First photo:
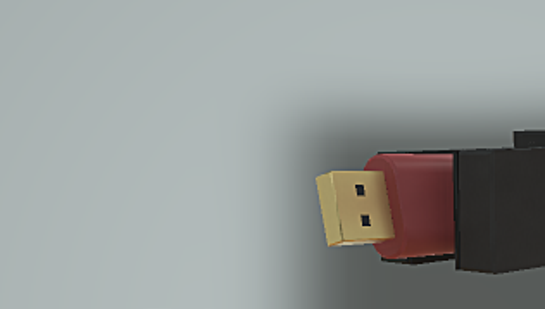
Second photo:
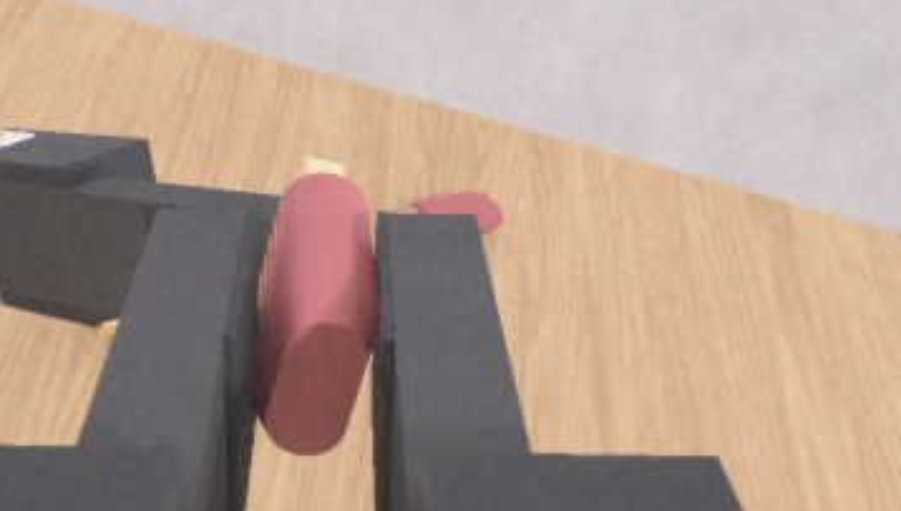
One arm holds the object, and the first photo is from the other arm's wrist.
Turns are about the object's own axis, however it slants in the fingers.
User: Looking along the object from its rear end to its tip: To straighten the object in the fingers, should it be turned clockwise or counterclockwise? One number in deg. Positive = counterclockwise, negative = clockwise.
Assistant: 14
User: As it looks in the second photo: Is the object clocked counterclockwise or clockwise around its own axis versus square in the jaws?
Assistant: Clockwise
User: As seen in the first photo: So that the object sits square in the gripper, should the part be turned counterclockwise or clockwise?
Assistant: Clockwise
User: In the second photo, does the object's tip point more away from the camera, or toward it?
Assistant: Away
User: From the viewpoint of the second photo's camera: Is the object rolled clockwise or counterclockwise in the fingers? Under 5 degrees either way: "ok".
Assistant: Clockwise
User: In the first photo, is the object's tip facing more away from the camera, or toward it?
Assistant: Toward
